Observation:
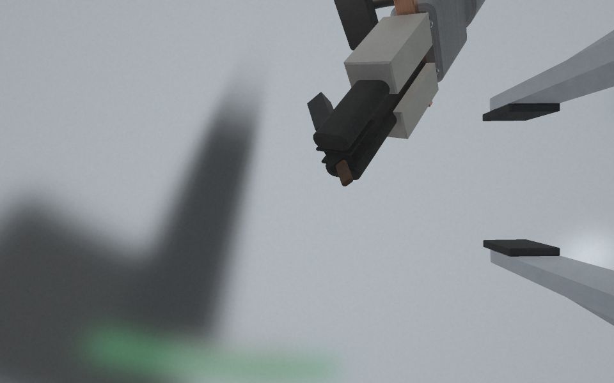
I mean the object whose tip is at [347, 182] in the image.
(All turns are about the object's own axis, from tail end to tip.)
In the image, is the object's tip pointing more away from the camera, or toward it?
toward

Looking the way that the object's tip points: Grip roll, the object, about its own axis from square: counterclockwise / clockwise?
clockwise

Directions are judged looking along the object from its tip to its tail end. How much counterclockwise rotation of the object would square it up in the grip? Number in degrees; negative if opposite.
-20
